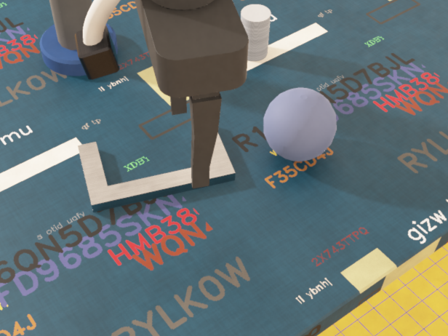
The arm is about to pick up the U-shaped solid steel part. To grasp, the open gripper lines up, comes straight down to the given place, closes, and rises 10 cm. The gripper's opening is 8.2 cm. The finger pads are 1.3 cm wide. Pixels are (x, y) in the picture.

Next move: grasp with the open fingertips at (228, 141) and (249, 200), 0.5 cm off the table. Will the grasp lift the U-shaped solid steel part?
No
